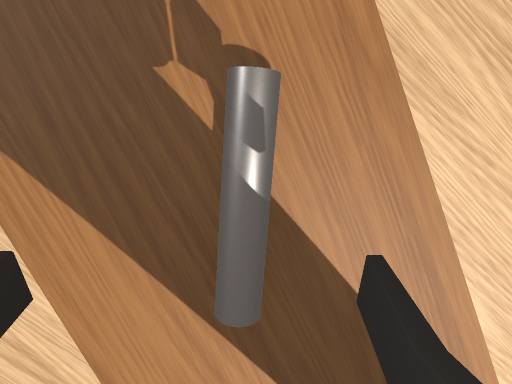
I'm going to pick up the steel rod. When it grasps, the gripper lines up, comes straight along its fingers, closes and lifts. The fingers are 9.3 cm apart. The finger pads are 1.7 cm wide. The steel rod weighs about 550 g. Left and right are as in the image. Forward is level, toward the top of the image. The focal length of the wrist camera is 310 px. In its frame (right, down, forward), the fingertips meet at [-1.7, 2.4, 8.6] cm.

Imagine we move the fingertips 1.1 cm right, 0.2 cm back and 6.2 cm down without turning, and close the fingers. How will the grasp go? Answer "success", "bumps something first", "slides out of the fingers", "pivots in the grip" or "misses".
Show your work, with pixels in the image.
Open fingertips: [143, 218] and [340, 220]
Their height above the table: 3.2 cm
Way in: clear.
Between the pads: nothing. They close 0.4 cm short of it.
Answer: misses
